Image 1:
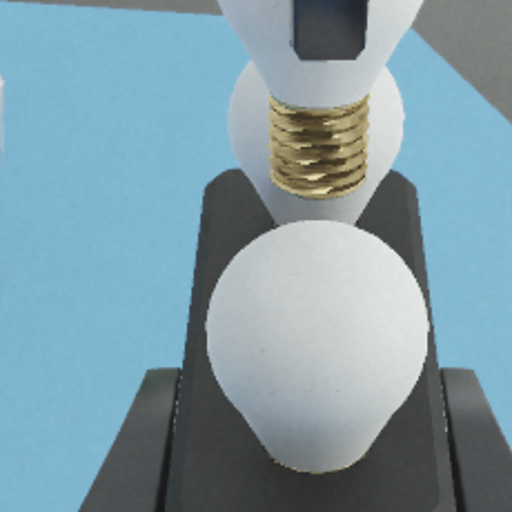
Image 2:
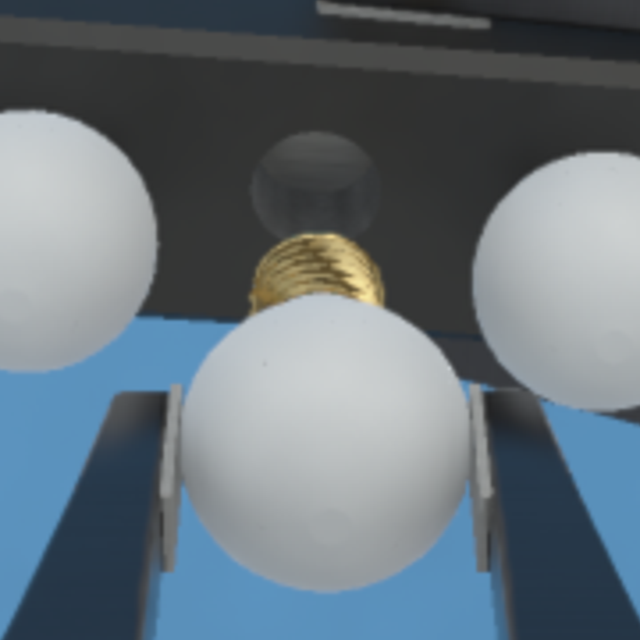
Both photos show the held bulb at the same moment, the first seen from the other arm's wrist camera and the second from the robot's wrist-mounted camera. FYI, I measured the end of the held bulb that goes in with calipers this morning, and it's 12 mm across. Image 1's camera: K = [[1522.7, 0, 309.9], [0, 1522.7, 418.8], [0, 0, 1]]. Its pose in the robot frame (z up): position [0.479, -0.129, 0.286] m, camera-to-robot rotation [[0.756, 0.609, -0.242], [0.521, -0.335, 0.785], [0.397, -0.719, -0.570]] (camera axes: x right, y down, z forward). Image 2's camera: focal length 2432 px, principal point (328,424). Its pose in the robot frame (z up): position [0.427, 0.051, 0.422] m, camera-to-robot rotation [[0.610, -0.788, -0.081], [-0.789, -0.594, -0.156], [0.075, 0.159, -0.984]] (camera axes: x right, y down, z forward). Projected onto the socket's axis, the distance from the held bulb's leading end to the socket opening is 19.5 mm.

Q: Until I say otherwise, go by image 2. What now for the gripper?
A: It's lined up and straight, so push it straight in.
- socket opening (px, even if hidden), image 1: (316,315)
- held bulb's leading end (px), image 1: (318,177)
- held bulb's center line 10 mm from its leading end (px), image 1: (319,100)
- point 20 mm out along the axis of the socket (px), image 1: (316,173)
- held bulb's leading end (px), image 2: (316,287)
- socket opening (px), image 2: (316,191)
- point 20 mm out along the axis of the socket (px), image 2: (315,291)
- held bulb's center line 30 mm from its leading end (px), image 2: (327,468)
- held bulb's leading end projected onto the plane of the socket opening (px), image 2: (317,189)
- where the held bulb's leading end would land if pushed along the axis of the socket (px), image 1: (317,315)
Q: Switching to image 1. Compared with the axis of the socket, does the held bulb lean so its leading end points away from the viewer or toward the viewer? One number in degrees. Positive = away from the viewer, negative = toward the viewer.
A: 2
